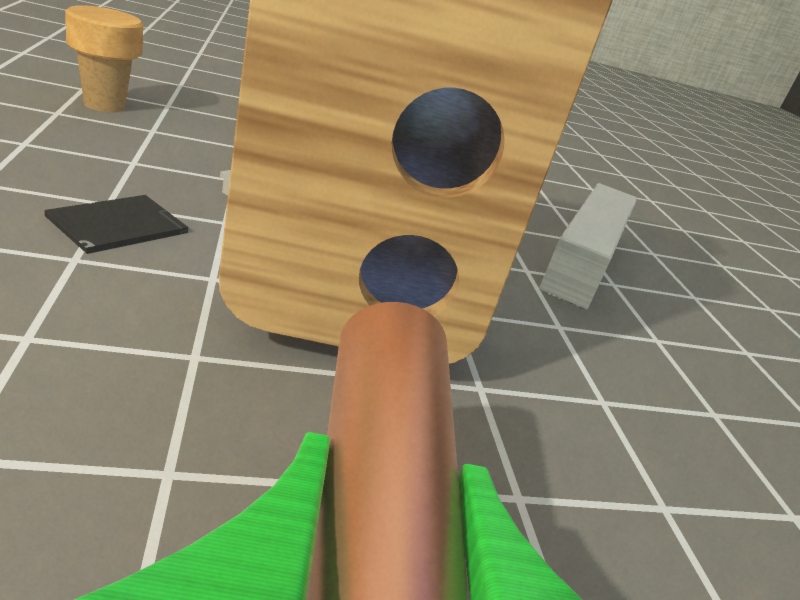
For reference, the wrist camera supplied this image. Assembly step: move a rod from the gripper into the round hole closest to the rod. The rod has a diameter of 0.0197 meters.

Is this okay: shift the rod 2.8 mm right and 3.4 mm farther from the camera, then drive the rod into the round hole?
No. Swing the rod's rear end 5 degrees closer to the camera, pivoting on its tip. Then make that move, and push it straight in.
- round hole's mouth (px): (408, 280)
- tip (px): (393, 345)
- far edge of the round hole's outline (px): (407, 322)
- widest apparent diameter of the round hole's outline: 100 px
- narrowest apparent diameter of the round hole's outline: 87 px
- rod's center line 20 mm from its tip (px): (391, 426)
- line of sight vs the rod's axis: 40 degrees
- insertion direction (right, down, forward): [0.02, -0.51, 0.86]
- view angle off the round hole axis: 29 degrees
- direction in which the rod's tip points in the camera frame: [0.01, -0.58, 0.81]
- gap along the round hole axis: 30.7 mm
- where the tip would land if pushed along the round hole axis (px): (396, 266)
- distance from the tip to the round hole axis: 4.4 mm
